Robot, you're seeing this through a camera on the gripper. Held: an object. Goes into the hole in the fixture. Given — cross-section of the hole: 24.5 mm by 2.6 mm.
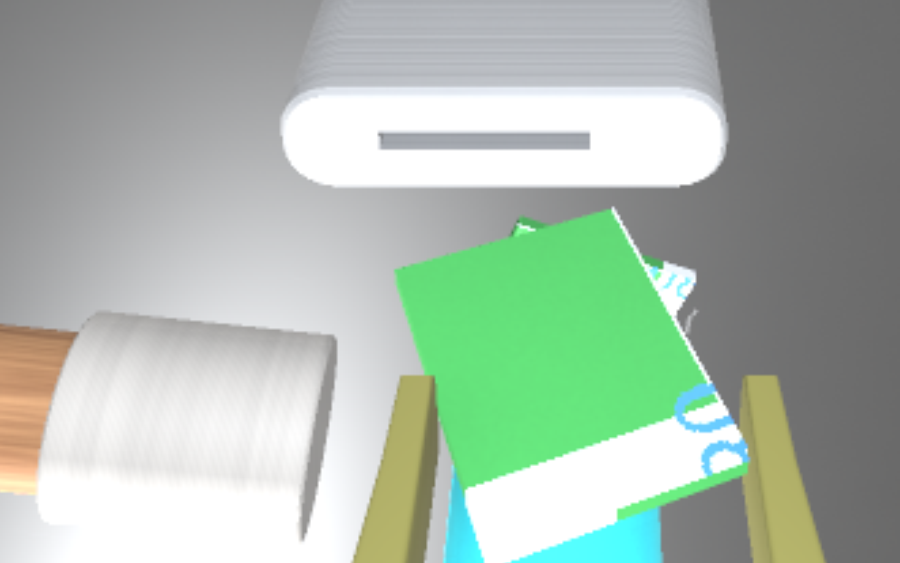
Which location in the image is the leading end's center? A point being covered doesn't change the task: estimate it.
(507, 243)

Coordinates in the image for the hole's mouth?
(484, 141)

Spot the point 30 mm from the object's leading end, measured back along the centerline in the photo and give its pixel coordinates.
(615, 491)

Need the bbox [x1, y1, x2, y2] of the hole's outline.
[378, 132, 589, 149]

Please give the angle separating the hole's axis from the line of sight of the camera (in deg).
40°

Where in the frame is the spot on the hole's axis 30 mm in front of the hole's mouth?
(460, 350)

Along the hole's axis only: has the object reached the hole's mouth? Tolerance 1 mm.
no

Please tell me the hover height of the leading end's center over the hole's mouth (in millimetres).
15.7 mm

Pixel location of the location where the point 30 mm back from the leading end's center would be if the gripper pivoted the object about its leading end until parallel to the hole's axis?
(485, 509)

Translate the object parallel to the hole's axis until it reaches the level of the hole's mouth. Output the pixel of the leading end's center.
(515, 144)
